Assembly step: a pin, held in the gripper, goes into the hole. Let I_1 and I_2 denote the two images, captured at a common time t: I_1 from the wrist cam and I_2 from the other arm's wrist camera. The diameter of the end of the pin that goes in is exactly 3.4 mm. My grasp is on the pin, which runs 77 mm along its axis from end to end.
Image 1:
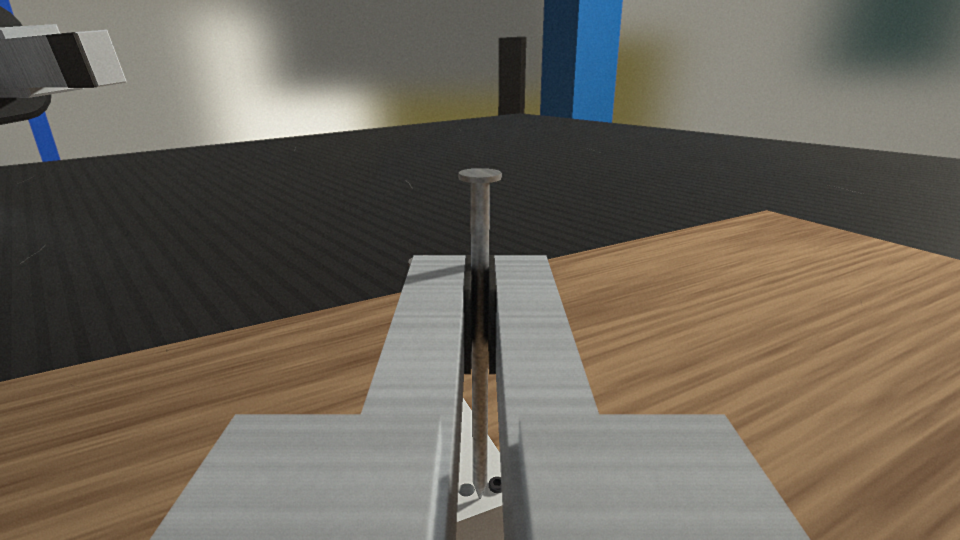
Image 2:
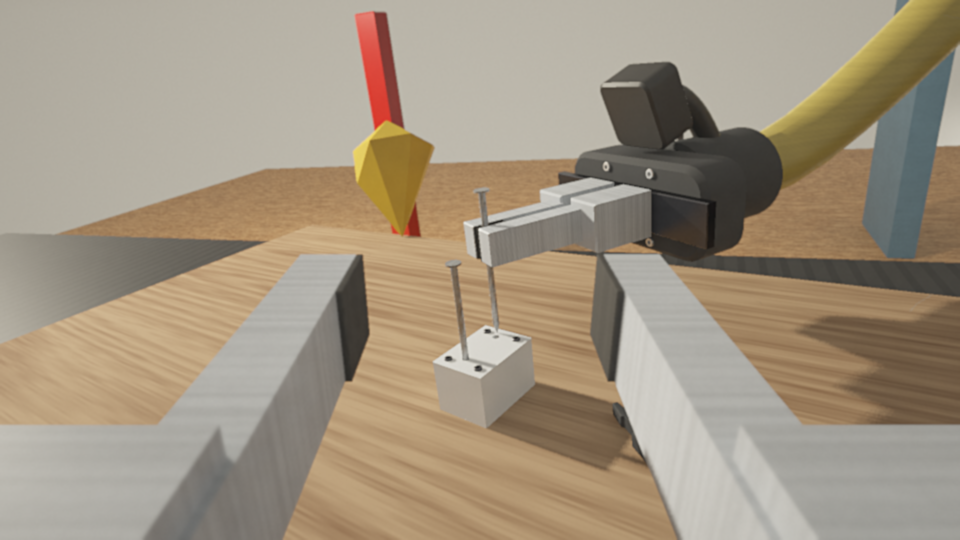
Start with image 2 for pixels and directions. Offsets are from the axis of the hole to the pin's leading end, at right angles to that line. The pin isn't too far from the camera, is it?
Yes, it is.
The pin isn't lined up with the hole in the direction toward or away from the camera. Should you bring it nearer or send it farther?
Nearer
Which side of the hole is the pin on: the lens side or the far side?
the far side
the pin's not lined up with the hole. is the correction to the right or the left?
to the left
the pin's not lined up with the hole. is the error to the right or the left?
to the right
